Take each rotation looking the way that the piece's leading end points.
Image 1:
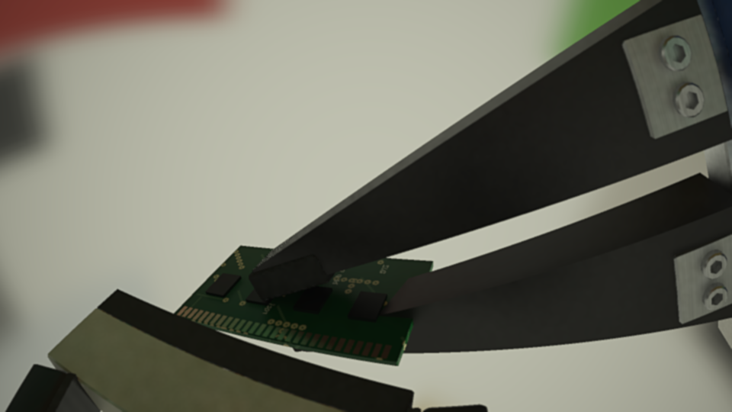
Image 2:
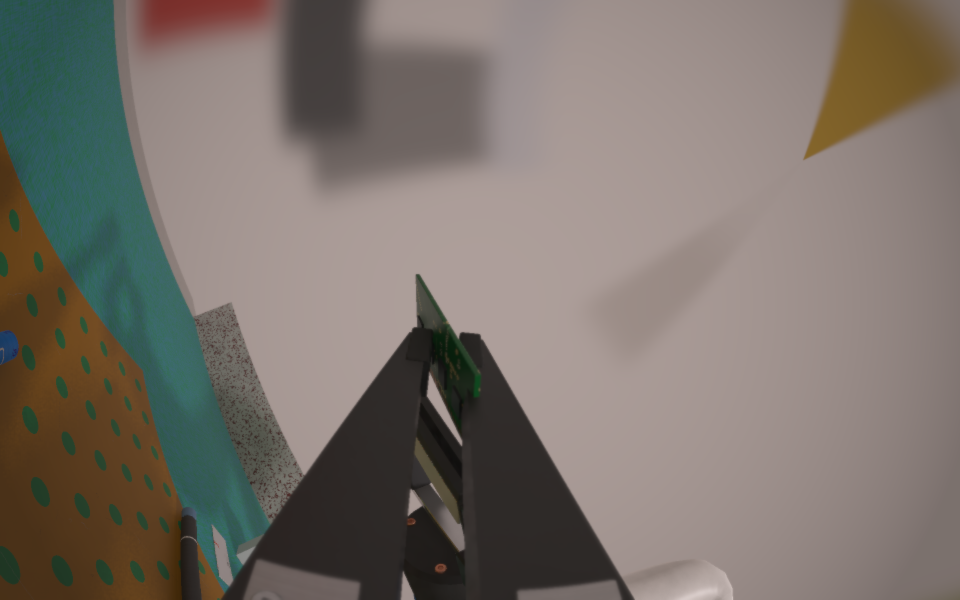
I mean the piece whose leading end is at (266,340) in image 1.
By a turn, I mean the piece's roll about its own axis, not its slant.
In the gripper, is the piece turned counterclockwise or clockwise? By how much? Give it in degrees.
counterclockwise, 20 deg
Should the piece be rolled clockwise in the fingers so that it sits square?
yes
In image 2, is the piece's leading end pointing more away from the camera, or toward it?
away
